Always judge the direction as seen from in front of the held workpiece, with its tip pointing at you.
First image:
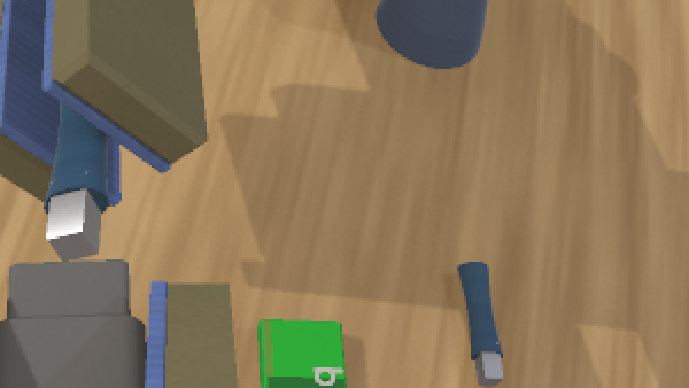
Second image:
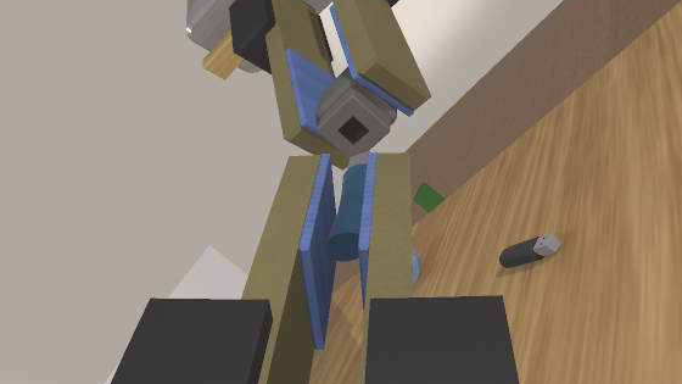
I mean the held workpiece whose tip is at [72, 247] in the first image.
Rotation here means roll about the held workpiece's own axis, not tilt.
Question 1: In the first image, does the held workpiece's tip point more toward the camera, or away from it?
Toward
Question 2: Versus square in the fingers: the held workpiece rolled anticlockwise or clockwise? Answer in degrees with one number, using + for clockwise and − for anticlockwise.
+21.7
